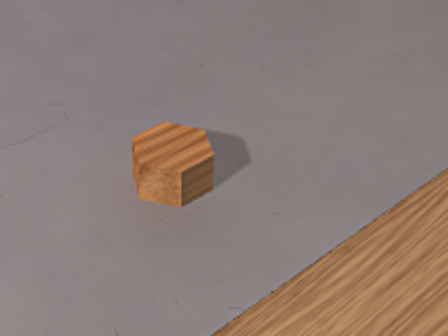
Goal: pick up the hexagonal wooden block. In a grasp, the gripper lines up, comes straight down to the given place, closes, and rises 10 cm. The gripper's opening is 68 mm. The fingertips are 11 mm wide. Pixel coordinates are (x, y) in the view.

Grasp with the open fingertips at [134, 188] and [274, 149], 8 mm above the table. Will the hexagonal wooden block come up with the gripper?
Yes
